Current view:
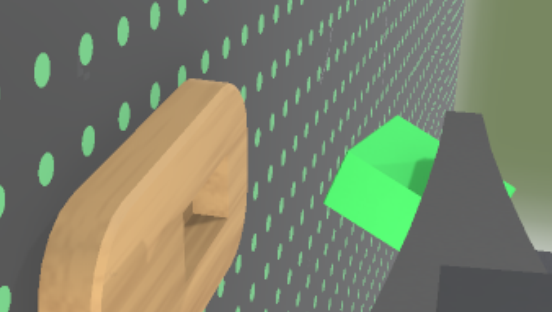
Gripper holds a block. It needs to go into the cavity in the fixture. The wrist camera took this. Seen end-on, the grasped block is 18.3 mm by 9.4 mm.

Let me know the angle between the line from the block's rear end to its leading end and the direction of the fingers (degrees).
71°
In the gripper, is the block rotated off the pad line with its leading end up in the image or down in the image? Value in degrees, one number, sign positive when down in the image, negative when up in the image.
-20
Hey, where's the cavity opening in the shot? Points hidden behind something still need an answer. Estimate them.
(207, 215)
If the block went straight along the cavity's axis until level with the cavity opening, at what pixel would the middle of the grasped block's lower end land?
(238, 141)
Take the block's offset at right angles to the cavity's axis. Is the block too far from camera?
Yes
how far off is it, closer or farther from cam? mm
farther, 11 mm
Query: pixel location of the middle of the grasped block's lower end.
(360, 157)
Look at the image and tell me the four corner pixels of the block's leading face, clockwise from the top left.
(347, 150), (396, 114), (373, 162), (322, 202)
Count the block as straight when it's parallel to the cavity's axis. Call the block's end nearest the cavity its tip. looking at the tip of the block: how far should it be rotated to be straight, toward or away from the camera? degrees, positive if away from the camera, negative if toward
-4°
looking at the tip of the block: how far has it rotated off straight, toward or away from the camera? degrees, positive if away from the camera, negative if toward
+4°
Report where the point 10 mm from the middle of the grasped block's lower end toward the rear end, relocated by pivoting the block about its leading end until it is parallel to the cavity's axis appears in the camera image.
(427, 165)
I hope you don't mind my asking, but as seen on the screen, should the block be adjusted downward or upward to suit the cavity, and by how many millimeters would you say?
Downward, 11 mm
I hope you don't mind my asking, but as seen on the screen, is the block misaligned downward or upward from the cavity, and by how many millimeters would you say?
Upward, 11 mm
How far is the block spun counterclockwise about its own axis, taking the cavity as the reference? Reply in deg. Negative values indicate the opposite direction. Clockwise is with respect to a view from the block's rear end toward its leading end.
-1
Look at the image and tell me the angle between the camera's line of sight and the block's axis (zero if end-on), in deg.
78°
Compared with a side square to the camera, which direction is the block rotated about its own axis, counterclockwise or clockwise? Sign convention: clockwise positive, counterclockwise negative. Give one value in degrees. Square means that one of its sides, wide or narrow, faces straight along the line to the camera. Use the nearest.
-29
